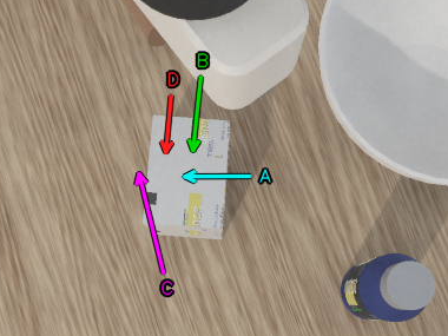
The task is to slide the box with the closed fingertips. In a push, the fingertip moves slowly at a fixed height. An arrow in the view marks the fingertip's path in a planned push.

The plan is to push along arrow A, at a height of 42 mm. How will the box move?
It slides along with almost no turn.

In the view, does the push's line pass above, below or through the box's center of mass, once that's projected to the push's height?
Through it

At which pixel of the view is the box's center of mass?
[189, 181]

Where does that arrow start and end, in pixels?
From [249, 176] to [184, 176]
